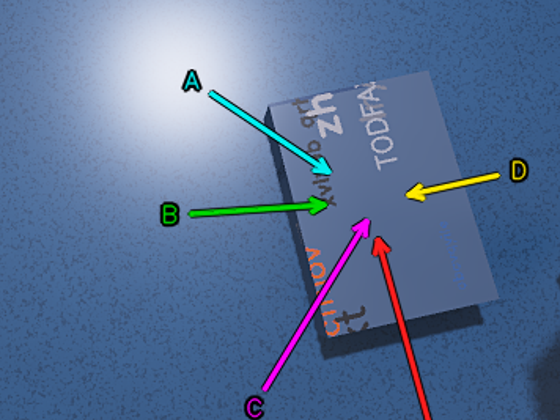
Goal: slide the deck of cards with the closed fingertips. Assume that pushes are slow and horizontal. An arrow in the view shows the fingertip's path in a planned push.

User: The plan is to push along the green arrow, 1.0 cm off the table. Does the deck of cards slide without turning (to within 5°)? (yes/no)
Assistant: yes
